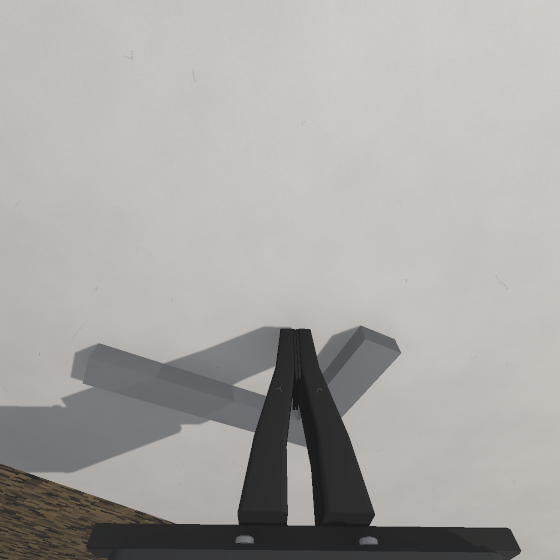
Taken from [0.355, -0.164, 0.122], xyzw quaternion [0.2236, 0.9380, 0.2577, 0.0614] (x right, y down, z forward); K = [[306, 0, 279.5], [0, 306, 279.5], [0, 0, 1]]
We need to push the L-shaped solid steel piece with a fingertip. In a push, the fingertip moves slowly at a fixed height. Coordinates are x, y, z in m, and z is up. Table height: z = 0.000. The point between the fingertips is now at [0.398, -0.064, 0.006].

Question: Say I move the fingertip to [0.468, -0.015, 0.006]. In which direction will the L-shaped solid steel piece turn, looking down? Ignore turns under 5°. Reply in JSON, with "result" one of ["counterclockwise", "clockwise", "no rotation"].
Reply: {"result": "no rotation"}
